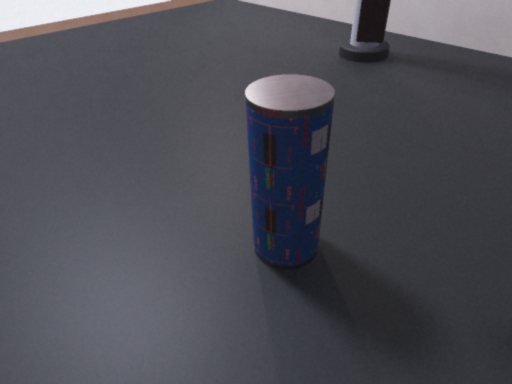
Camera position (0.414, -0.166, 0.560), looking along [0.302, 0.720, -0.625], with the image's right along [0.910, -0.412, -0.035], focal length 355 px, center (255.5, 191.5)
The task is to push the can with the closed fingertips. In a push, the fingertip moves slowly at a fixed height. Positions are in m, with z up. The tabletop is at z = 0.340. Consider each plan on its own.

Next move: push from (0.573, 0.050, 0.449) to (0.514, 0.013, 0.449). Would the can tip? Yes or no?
Yes

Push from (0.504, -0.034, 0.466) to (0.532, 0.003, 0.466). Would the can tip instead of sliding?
Yes

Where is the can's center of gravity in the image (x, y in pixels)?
(287, 180)
